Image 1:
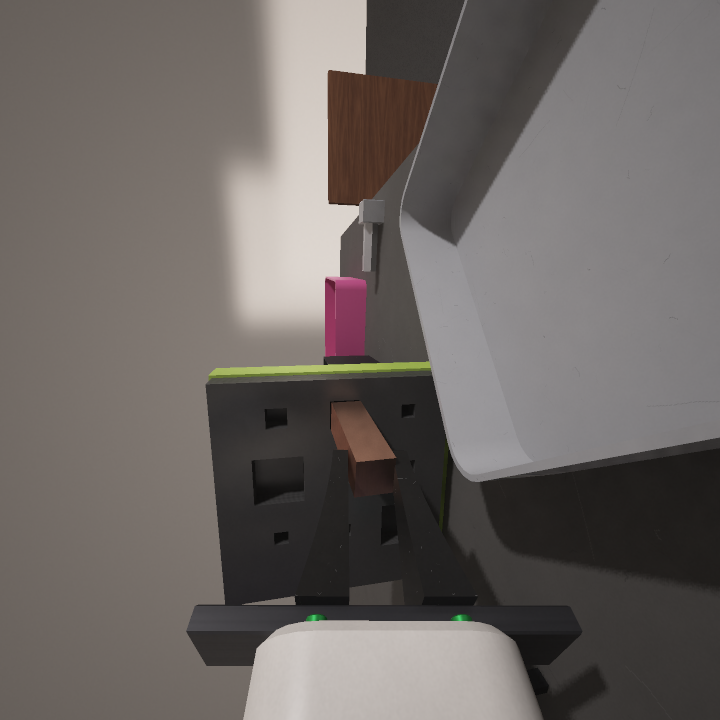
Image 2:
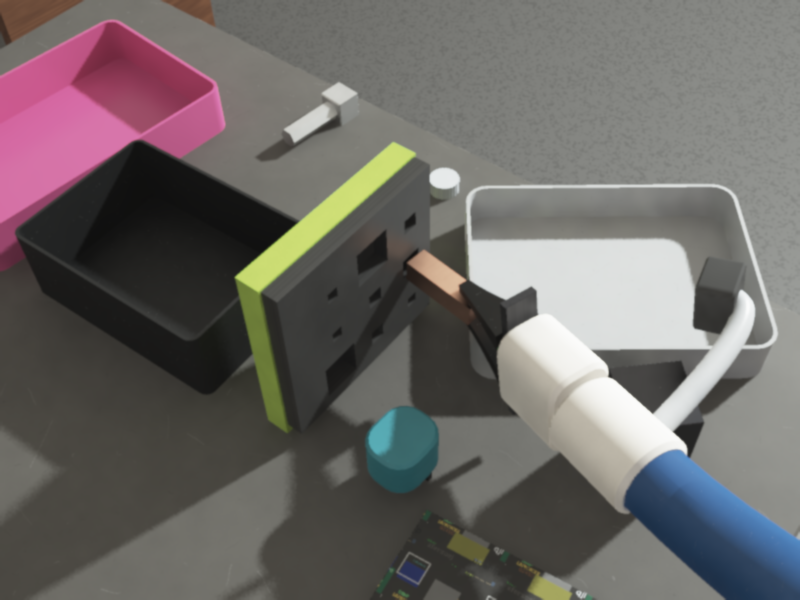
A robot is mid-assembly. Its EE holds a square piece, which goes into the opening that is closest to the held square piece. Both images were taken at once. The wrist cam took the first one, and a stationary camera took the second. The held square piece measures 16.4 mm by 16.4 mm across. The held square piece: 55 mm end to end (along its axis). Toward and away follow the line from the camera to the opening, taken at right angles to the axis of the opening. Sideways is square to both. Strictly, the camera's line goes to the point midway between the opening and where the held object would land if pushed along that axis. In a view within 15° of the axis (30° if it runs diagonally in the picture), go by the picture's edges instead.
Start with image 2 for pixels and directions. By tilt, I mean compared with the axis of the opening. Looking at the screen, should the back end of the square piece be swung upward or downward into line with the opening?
upward
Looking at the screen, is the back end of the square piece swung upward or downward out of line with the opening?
downward
